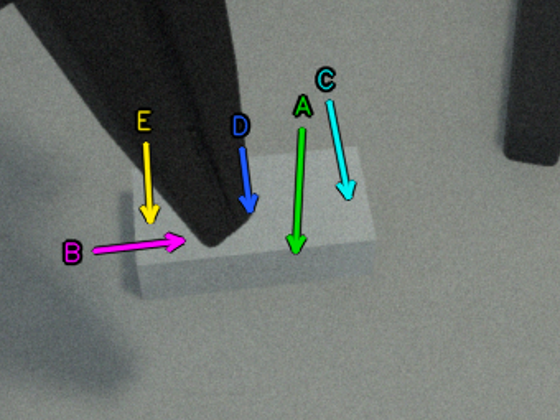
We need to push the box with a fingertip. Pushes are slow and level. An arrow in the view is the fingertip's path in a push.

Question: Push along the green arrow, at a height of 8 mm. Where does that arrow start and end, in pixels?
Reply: From (302, 129) to (295, 250)

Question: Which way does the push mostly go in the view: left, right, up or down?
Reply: down

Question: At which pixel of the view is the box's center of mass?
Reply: (252, 221)

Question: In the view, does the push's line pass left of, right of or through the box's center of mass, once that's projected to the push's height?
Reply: Right of it

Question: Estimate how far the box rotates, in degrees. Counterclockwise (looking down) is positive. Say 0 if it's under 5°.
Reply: -35
